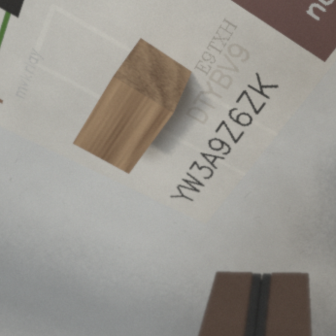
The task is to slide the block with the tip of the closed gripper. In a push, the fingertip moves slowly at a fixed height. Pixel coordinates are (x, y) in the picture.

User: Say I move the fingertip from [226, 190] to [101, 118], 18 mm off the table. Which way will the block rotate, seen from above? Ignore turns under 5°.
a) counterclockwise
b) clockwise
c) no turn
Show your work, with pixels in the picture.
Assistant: In the picture, it goes mostly left.
The center of mass is at [134, 106].
The push's line passes below the center of mass.
Pushing left, below the center of mass, turns it clockwise.
Answer: b
